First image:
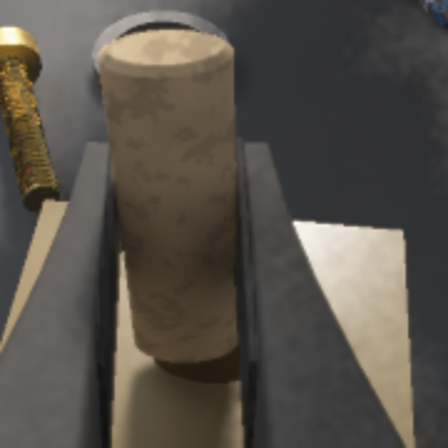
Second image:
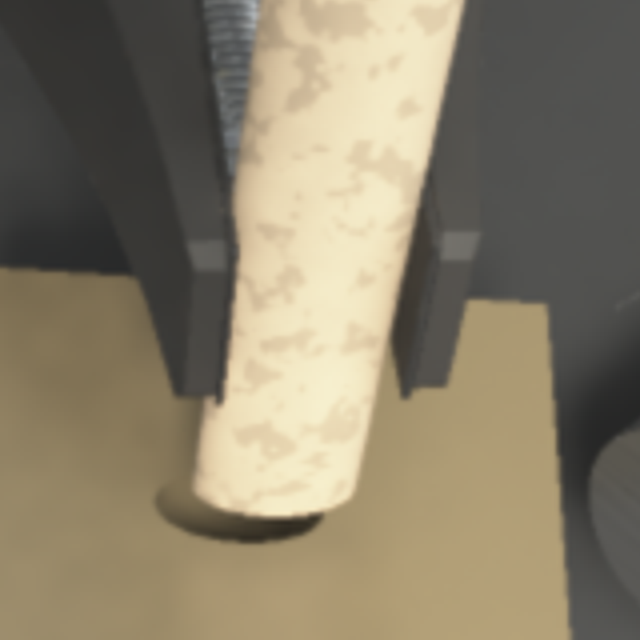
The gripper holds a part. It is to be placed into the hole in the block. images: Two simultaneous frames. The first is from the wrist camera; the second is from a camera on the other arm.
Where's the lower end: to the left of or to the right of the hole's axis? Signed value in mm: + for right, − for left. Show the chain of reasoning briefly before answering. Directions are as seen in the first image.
Lower end at [186, 342], hole at [206, 357]
Gap along the axis ≈ 2.7 mm
Pushed straight in, it lands at [187, 354]
Its miss has a component of 19.5 px left
Scale that way ≈ 7.13 px/mm
Offset = 19.5 / 7.13 = 2.7 mm
Answer: -2.7

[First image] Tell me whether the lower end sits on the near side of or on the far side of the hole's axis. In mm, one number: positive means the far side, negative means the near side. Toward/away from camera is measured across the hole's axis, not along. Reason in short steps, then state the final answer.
The first image: lower end at [186, 342], hole at [206, 357]
The second image: lower end at [272, 492], hole at [239, 506]
Let g be the gap along the axis, d the offset away from the first image's camera, and s the offset to the right in the first image
s ≈ -2.7 mm
In the first image it looks 2.0 mm out along the axis: 0.6 g + 0.8 d + 0.01 s = 2.0
In the second image it looks 1.7 mm out along the axis: 0.61 g - 0.77 d - 0.17 s = 1.7
Solving: g = 2.7 mm, d = 0.5 mm
Answer: 0.5

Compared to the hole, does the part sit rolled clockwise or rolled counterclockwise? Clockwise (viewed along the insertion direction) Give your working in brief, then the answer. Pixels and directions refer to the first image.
Across its lower end, its midline runs from [142, 343] to [231, 341]
Matched to the hole, that would run from [142, 338] to [231, 346]
So it's rolled about 7° counterclockwise
Answer: Counterclockwise

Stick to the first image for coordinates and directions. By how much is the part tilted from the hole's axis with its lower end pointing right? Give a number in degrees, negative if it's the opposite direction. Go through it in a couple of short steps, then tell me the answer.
Lower end at [186, 342]
50 mm back along its center line: [167, 87]
If it were straight, that would be at [182, 61]
The difference has a component of 14.3 px left
At about 8.9 px/mm, that's 14.3 / 8.9 = 1.6 mm
Its upper end leans asin(1.6 / 50) = 2° that way, so its lower end points right
Answer: 2

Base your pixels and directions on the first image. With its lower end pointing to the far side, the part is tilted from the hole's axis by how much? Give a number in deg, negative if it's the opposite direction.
5

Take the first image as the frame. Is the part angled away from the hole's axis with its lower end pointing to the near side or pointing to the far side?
Far side

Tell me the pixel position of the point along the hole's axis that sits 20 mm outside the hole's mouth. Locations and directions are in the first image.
[206, 260]

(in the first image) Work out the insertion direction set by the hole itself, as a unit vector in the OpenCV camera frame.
[0.03, 0.82, 0.57]

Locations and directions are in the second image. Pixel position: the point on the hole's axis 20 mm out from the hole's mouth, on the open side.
[260, 359]

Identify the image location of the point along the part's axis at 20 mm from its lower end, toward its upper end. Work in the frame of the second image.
[302, 326]

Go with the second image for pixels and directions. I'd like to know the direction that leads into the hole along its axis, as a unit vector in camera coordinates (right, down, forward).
[-0.04, 0.53, 0.85]

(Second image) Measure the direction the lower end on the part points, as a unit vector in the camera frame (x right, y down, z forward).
[-0.07, 0.60, 0.80]

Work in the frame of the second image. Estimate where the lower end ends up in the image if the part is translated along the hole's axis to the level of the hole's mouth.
[269, 510]
